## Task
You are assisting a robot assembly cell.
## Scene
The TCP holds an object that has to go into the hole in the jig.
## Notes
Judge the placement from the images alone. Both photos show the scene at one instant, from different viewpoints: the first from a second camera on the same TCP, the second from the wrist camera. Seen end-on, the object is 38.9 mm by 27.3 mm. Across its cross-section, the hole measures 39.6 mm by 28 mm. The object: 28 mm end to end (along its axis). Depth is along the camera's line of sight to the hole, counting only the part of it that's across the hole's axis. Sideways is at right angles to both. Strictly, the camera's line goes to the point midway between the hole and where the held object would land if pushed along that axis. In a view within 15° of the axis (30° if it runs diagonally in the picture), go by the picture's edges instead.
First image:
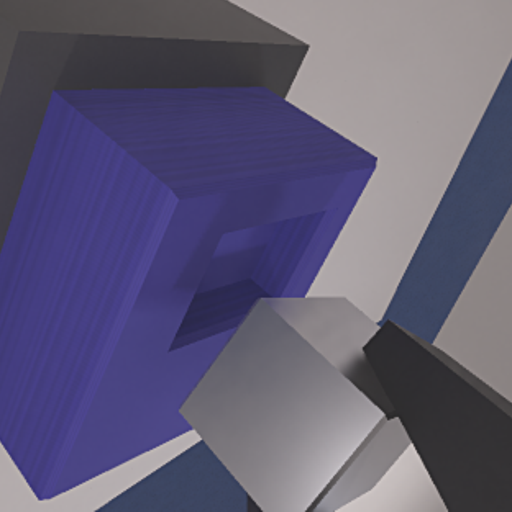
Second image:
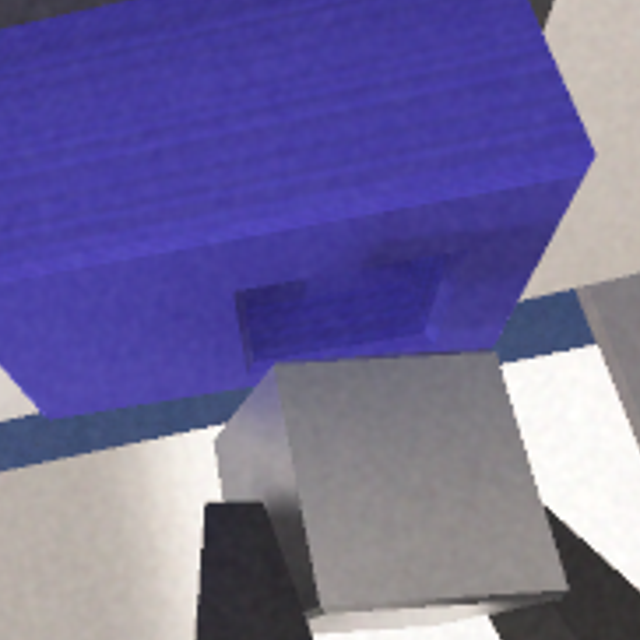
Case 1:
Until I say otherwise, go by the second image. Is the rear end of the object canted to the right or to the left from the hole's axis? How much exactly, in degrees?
2 degrees left
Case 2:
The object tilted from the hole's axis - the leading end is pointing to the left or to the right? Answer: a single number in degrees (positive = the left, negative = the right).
-2
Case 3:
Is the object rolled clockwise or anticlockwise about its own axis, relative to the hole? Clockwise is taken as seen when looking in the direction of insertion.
Clockwise
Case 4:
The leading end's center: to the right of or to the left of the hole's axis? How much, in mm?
3.6 mm left
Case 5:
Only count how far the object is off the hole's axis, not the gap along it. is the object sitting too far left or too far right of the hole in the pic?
too far left
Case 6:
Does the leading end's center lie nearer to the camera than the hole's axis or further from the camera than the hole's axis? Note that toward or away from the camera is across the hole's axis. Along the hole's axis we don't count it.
Nearer
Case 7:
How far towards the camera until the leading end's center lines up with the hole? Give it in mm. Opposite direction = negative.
-11.2
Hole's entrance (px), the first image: [257, 276]
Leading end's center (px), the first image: [265, 346]
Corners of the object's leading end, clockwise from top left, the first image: [257, 298], [338, 297], [271, 385], [180, 404]
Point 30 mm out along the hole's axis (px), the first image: [370, 374]
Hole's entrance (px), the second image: [343, 320]
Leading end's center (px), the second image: [337, 396]
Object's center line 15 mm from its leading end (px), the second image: [363, 511]
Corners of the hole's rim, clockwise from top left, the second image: [245, 293], [455, 255], [426, 342], [255, 370]
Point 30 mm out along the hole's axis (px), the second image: [402, 530]
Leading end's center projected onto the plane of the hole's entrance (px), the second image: [312, 302]
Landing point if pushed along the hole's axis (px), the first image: [218, 302]
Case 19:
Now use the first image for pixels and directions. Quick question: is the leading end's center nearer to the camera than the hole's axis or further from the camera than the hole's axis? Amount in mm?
6.4 mm nearer
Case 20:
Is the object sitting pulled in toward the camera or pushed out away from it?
Pulled in toward the camera, 6.4 mm.
